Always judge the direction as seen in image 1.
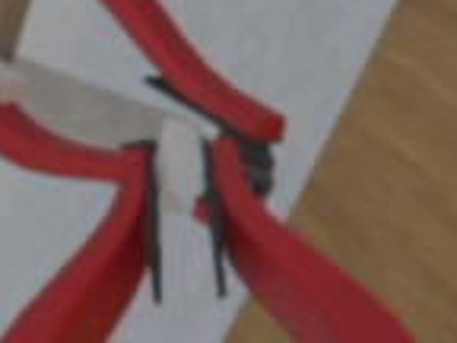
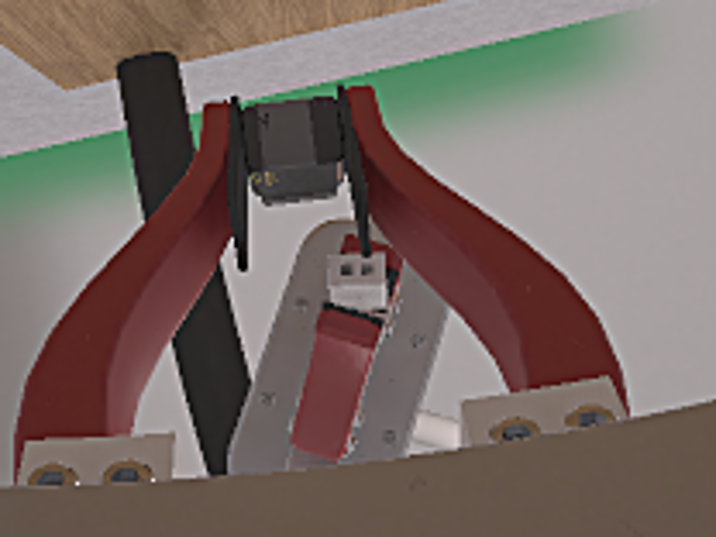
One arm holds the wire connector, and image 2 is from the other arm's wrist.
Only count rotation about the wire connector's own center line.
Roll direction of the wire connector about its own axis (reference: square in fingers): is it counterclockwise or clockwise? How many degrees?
19° clockwise
